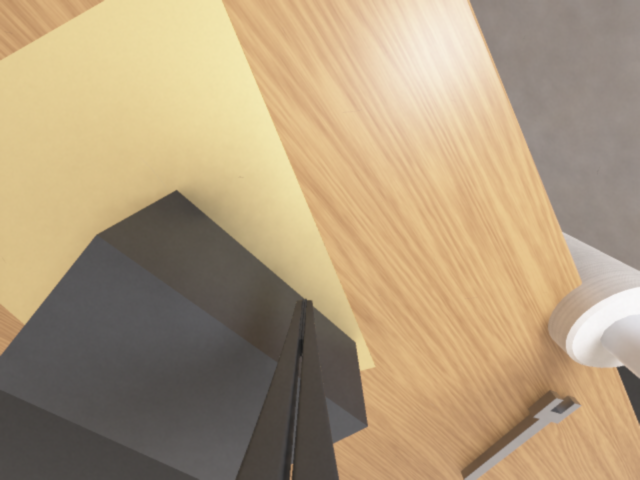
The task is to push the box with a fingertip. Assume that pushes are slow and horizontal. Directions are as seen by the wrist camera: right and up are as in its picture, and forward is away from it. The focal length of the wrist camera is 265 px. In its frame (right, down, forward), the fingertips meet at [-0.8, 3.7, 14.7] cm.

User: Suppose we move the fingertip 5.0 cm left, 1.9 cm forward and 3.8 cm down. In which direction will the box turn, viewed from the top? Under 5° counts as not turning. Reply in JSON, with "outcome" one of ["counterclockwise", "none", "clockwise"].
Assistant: {"outcome": "none"}

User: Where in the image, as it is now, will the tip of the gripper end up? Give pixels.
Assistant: [226, 359]

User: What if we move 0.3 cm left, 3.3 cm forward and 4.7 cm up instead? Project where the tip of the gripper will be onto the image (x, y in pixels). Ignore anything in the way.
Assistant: [303, 224]

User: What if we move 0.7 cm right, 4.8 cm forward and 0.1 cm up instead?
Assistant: [318, 288]
